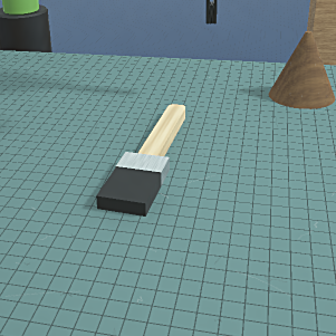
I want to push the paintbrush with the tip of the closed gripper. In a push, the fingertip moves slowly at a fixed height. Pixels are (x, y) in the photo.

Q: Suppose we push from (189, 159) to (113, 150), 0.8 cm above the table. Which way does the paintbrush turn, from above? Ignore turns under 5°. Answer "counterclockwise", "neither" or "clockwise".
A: counterclockwise
